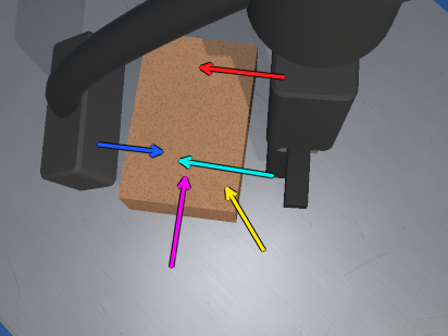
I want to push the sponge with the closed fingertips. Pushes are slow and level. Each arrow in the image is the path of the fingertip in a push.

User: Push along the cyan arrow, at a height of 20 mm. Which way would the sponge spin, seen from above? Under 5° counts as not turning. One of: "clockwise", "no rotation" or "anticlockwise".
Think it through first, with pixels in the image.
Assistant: The push goes from [272, 175] to [180, 161].
In the image, it goes mostly left.
The center of mass is at [192, 128].
The push's line passes below the center of mass.
Pushing left, below the center of mass, turns it clockwise.
Answer: clockwise
